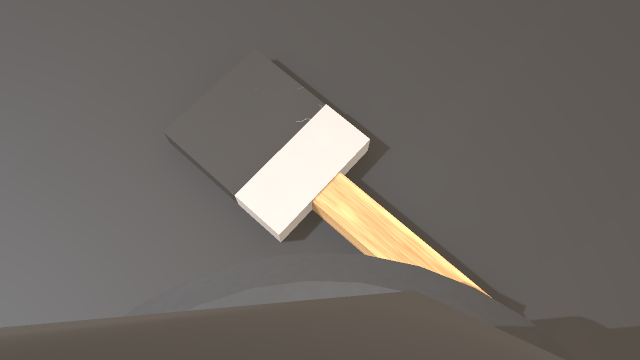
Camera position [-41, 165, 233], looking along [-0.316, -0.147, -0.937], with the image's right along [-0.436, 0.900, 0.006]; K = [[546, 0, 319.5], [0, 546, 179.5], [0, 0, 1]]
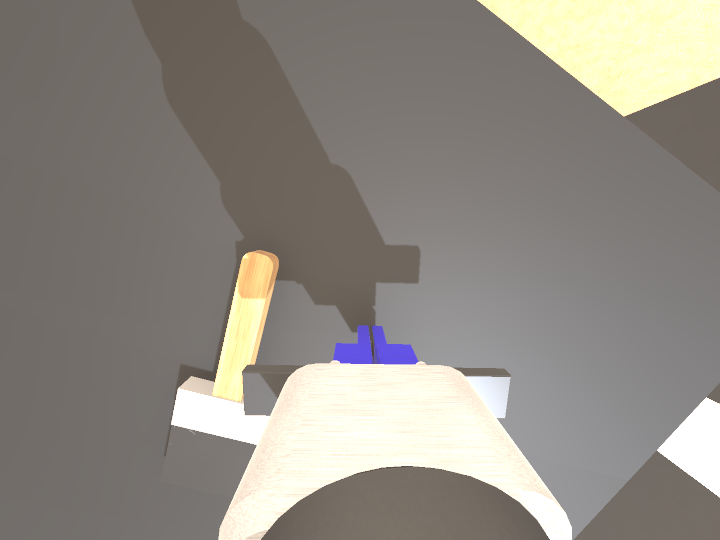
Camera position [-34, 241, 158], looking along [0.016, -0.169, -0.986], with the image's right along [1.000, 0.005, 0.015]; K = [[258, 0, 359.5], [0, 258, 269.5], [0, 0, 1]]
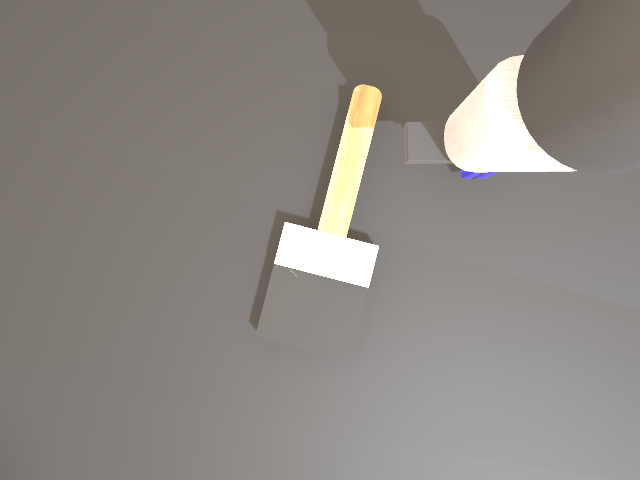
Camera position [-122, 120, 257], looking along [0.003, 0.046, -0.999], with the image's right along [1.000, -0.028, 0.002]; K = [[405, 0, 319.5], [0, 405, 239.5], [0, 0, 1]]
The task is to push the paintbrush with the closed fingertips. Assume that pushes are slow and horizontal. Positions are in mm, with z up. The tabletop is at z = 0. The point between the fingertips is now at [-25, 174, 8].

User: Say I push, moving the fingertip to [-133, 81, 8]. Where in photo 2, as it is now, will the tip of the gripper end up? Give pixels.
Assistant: [208, 465]

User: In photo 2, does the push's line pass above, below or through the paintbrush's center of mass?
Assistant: Below it

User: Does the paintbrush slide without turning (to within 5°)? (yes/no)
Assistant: no
